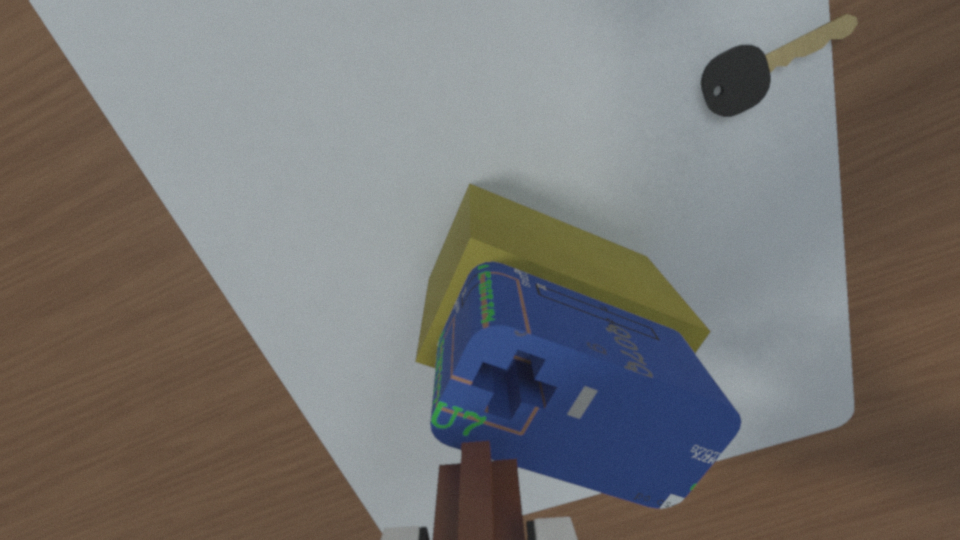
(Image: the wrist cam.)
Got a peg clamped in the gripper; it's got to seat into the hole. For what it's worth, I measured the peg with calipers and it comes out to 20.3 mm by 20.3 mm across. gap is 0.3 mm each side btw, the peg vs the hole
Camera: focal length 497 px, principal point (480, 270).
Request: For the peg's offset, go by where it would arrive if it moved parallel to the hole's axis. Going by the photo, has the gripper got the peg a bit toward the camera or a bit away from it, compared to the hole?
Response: A bit away from the camera, 22 mm.
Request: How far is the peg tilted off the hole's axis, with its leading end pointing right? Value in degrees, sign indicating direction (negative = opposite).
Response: 1
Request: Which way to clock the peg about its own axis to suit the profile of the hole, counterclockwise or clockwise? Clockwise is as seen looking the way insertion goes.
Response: clockwise
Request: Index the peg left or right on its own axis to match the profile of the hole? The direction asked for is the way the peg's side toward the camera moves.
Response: right
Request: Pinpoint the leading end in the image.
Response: (479, 469)
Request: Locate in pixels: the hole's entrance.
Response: (514, 386)
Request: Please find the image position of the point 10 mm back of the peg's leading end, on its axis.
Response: (479, 500)
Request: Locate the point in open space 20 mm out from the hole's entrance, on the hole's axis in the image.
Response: (522, 443)
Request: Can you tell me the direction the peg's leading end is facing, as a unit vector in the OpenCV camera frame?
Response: [-0.01, -0.38, 0.93]
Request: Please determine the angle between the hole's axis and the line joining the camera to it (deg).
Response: 38
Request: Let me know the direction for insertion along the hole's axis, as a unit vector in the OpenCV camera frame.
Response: [-0.02, -0.42, 0.91]
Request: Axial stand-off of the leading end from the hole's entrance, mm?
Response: 6 mm
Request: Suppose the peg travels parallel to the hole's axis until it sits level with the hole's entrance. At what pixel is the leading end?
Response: (478, 453)
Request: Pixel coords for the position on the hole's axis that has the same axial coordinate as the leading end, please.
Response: (516, 400)
